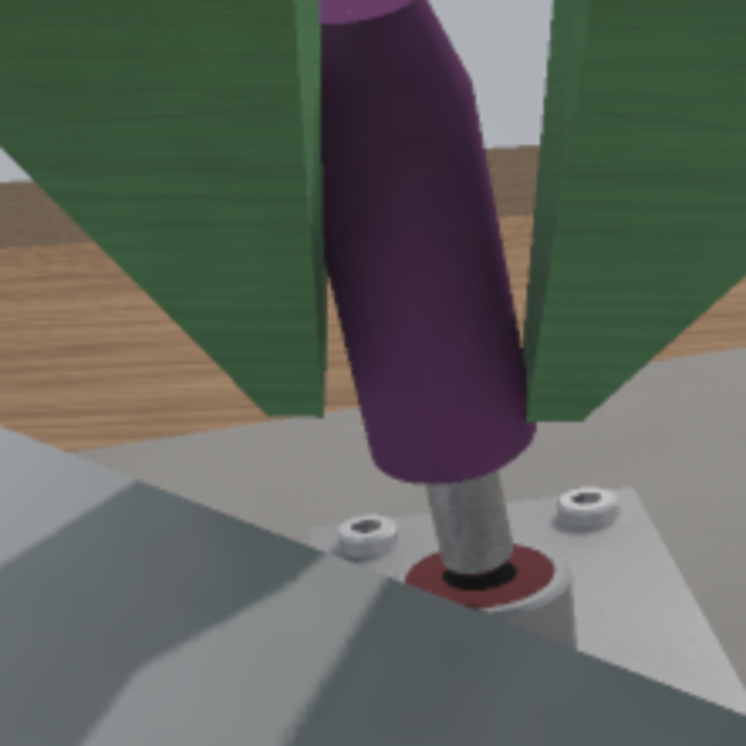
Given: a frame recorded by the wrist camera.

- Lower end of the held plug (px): (479, 559)
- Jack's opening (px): (479, 574)
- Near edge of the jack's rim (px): (481, 591)
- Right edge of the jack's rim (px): (517, 571)
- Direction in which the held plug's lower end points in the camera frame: [0.19, 0.87, 0.45]
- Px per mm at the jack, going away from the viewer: 5.6
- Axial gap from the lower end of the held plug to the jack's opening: 2.9 mm
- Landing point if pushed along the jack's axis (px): (482, 594)
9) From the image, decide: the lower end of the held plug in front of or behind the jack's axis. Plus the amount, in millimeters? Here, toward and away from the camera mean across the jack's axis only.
In front, 3.5 mm
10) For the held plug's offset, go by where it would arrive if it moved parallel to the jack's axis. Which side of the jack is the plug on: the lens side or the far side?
the lens side
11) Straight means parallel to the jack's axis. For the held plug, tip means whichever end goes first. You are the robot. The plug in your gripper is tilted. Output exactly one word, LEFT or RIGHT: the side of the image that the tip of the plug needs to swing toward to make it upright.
LEFT
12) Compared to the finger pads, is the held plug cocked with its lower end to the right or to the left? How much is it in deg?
Right, 11.8°
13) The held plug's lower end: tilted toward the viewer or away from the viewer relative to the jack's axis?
Away
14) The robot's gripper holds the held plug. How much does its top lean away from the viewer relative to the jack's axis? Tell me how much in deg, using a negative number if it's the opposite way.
-11.2
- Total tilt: 12.4°
